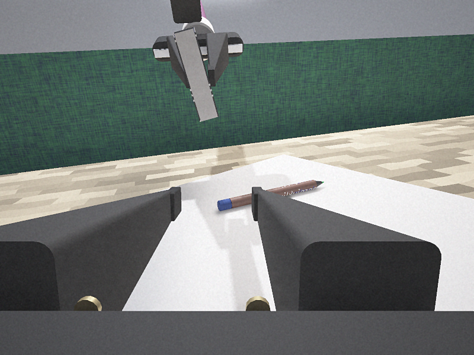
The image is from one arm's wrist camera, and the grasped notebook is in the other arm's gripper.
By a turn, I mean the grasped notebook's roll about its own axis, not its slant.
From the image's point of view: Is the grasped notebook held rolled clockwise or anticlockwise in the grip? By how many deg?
anticlockwise, 11°
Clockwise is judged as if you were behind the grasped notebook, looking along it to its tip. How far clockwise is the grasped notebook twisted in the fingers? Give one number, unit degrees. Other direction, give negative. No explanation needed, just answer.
11
